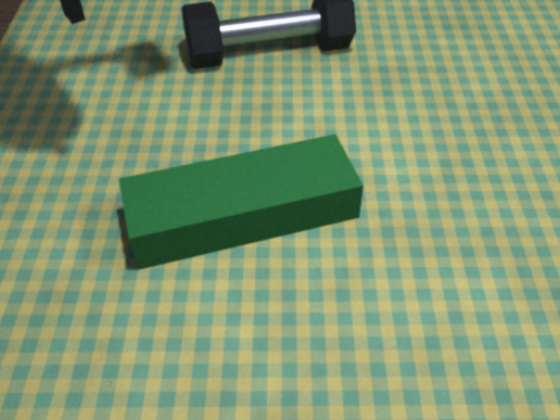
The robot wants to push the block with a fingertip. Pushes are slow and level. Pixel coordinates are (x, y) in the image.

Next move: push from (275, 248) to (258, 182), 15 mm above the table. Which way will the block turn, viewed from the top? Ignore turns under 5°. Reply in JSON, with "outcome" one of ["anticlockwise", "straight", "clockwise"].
{"outcome": "anticlockwise"}
